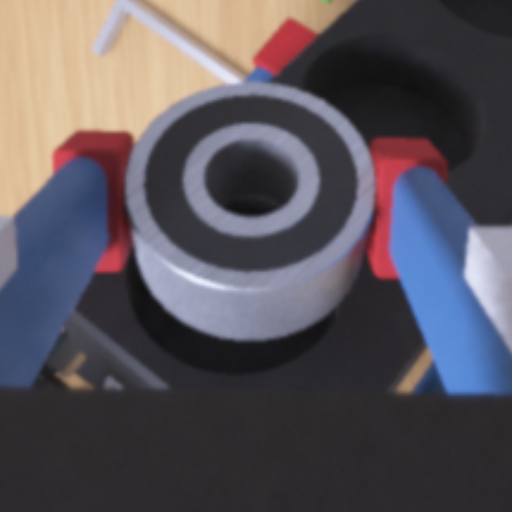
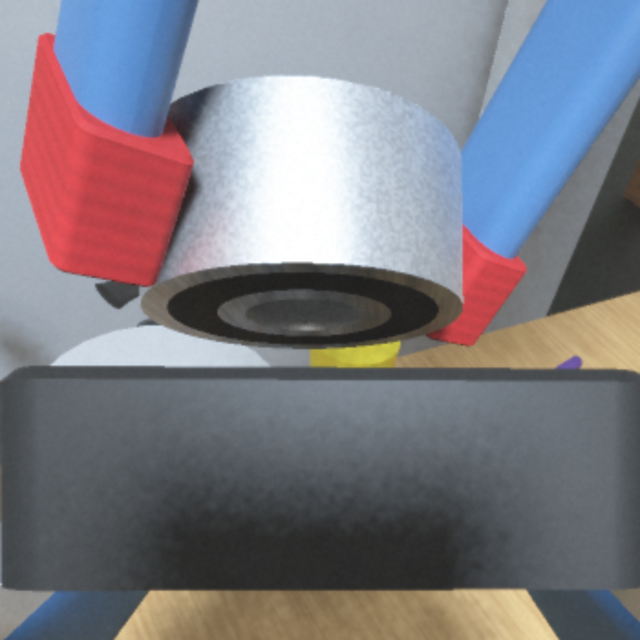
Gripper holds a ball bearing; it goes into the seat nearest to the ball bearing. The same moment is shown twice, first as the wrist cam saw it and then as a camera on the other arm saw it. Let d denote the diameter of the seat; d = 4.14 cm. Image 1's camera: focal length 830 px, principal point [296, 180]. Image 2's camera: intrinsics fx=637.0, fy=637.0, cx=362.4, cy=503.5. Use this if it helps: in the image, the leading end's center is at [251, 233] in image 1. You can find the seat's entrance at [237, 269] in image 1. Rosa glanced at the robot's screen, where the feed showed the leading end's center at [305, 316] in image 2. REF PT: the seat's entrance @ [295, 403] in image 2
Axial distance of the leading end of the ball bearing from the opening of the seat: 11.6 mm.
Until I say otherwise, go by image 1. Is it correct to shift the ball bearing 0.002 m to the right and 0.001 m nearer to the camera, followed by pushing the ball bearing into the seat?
Not yet. That move goes the wrong way. Move the ball bearing 0.002 m to the left and 0.001 m nearer to the camera. Then push it straight in.
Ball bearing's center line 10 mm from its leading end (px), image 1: [251, 203]
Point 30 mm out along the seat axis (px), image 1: [238, 182]
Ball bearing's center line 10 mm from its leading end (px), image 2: [304, 237]
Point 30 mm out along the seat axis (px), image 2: [295, 162]
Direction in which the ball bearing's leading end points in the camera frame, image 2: [0.01, 1.00, 0.03]
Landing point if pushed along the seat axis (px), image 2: [305, 406]
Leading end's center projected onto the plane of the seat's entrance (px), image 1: [249, 264]
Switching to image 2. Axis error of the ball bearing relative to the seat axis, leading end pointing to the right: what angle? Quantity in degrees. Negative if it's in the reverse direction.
1
